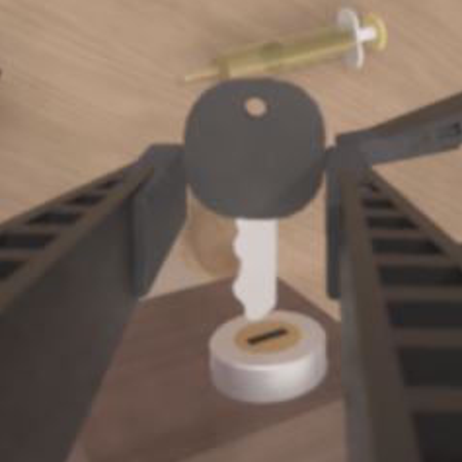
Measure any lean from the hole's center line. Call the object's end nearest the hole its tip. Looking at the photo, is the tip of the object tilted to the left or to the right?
To the left.
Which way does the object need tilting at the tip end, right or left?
Right
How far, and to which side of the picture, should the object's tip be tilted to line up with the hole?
3° to the right
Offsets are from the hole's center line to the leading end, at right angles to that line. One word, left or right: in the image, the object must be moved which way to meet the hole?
right
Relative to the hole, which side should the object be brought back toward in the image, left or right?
Right
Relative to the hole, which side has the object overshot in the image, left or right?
Left
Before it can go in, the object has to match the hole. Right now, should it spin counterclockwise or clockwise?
counterclockwise
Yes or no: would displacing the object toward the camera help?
No
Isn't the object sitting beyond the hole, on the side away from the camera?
No
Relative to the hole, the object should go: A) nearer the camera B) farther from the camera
B
